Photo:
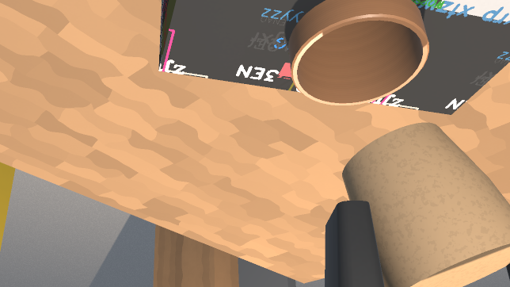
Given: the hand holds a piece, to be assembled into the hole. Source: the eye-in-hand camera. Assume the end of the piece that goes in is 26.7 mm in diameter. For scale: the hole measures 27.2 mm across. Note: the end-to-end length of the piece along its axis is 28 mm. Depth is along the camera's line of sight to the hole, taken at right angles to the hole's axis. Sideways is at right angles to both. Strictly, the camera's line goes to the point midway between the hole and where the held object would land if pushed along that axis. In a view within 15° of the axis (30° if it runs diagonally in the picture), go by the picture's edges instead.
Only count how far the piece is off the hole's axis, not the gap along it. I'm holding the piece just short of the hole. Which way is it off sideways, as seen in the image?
Right.
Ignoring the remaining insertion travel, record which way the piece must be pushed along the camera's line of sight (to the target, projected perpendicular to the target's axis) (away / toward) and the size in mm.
Toward, 7 mm
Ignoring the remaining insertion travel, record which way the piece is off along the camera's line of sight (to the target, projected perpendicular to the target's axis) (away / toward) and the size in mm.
Away, 7 mm
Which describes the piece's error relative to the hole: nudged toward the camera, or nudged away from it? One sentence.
It's nudged away from the camera.
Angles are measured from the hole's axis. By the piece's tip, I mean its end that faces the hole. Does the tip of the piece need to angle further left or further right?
Further right
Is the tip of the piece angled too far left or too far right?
Too far left
